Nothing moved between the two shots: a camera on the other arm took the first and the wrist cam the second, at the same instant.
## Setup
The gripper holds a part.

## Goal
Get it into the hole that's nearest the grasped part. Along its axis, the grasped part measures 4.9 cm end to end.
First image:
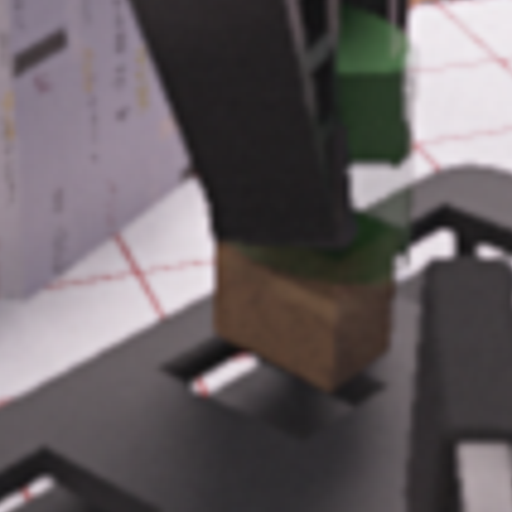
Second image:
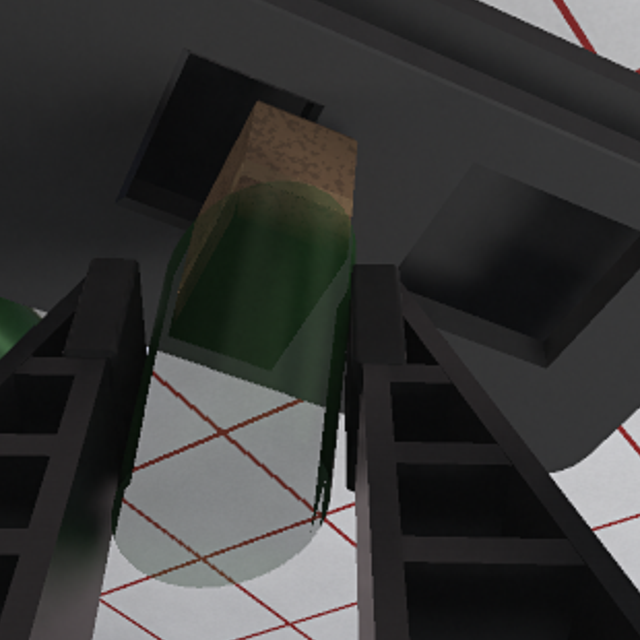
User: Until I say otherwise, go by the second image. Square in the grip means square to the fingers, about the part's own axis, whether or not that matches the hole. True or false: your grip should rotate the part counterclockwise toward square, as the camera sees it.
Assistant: True
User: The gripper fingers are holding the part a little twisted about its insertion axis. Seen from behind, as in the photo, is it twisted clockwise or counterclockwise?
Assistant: Clockwise
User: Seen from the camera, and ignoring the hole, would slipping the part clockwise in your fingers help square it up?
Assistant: No
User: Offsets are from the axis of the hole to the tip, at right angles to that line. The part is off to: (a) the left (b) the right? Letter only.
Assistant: b
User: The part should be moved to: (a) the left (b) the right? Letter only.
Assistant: a
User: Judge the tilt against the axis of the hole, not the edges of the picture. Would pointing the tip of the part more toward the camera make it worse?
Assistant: Yes
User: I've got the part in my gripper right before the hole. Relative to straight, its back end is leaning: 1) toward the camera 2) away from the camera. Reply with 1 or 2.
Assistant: 2
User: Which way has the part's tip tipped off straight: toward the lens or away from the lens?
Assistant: Toward the lens, by 2°.
